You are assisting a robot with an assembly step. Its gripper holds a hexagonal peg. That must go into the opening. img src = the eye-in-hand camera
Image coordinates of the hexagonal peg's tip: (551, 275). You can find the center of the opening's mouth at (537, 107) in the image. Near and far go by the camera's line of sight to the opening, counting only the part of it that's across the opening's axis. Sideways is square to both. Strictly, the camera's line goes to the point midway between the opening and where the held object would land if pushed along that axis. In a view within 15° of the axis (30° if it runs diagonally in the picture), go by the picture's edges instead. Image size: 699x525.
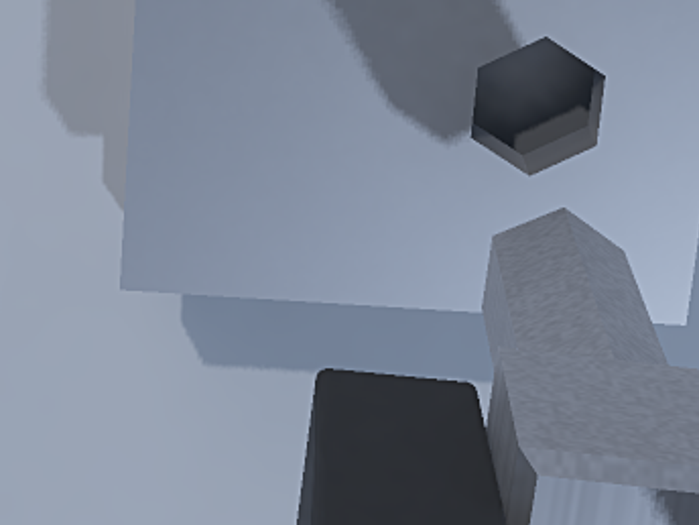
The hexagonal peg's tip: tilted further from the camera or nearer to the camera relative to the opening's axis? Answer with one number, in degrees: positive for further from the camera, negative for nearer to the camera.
3
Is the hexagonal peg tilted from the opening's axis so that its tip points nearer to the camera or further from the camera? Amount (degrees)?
Further, 3 degrees
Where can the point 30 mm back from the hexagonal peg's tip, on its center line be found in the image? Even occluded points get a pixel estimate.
(601, 448)
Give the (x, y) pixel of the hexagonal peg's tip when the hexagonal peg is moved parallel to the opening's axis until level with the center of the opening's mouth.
(529, 209)
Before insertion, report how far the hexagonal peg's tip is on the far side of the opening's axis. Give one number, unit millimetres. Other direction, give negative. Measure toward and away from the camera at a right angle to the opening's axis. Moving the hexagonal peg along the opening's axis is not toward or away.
7.5
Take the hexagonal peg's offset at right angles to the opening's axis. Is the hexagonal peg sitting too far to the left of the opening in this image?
Yes
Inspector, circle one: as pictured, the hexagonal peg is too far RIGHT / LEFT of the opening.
Left
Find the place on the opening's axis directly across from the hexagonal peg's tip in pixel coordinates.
(560, 166)
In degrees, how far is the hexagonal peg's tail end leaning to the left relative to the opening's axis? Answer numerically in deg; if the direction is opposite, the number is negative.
1
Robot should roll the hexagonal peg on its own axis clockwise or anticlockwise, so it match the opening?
anticlockwise
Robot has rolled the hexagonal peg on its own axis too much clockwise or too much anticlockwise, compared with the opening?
clockwise
